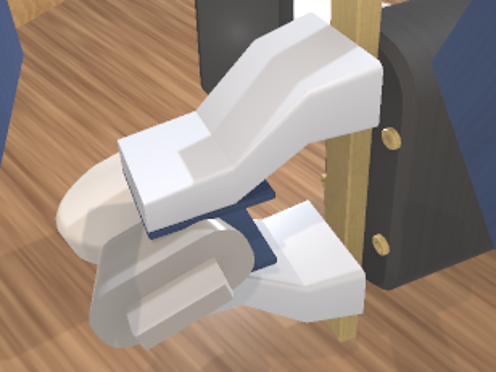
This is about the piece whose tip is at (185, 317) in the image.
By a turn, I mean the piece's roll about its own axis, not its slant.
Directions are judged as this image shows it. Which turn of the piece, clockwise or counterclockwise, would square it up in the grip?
clockwise

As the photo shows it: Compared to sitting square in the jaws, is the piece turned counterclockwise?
yes

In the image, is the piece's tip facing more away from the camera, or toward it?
toward

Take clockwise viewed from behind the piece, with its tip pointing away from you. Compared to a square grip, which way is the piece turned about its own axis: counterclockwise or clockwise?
clockwise
